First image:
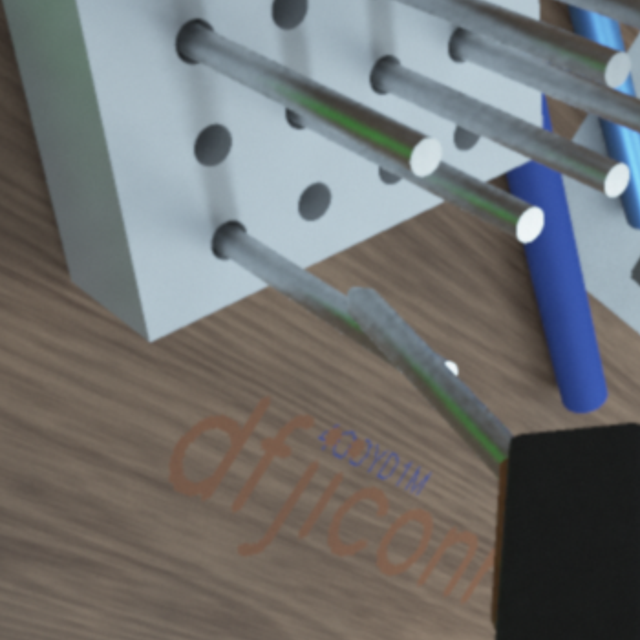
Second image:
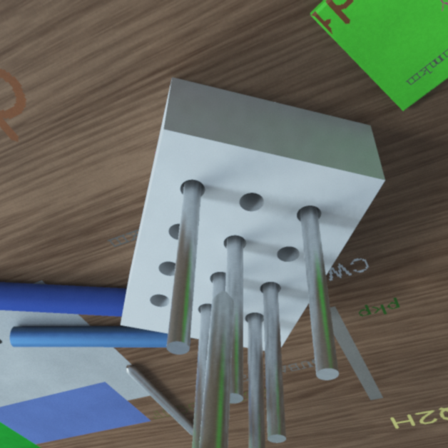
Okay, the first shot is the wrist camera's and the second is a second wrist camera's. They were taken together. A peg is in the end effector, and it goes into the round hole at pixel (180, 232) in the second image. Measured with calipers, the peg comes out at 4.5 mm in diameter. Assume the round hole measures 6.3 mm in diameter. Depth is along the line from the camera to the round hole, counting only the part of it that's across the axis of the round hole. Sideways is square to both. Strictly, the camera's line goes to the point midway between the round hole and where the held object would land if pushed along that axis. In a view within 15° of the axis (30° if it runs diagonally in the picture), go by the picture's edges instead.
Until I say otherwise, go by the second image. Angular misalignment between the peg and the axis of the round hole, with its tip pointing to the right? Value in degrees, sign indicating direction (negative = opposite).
2

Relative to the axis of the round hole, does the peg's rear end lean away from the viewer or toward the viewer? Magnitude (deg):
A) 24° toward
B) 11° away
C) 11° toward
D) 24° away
C

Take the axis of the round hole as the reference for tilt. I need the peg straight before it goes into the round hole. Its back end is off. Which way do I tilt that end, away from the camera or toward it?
Away from the camera.

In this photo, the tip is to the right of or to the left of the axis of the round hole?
Right

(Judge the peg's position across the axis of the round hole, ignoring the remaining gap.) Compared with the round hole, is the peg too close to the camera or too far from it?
Too close
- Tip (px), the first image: (353, 293)
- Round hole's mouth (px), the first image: (314, 201)
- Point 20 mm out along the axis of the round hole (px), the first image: (397, 249)
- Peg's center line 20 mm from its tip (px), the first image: (433, 378)
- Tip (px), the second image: (223, 294)
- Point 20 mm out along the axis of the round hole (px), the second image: (174, 287)
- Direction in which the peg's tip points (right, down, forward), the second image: [0.08, -0.61, 0.79]
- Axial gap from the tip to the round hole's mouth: 34.9 mm
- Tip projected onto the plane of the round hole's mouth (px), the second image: (226, 187)
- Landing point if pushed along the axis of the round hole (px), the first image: (203, 199)

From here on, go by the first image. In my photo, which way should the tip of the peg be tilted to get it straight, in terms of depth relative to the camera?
Toward the camera

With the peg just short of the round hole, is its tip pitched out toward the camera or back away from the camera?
Back away from the camera

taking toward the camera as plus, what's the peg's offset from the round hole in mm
+18.5 mm

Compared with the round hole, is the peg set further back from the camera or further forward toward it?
Further forward
